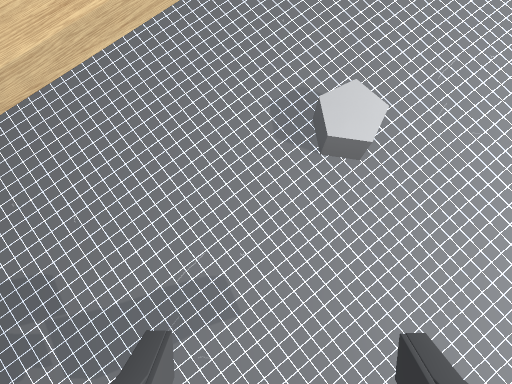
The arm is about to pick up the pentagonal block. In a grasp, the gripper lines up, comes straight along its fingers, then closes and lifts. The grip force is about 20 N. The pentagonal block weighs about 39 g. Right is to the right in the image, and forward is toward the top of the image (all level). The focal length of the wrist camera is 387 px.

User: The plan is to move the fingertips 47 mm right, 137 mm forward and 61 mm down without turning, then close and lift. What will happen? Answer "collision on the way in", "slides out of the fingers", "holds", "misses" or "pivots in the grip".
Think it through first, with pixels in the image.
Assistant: Open fingertips: (276, 119) and (416, 119)
Their height above the table: 23 mm
Way in: clear.
The fingers overlap it by 18 mm from their tips.
Width at the pads: 43 mm
Once gripped, the pads press on it about 5° from head-on.
Weight: about 39 g
Center of mass: (347, 122)
The pads can hold that.
Answer: holds

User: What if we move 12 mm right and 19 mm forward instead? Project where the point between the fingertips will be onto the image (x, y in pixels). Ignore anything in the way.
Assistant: (311, 306)

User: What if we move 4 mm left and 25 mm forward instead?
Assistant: (274, 292)

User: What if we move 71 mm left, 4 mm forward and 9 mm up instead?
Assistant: (105, 346)

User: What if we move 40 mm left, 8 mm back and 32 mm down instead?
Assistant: (198, 364)
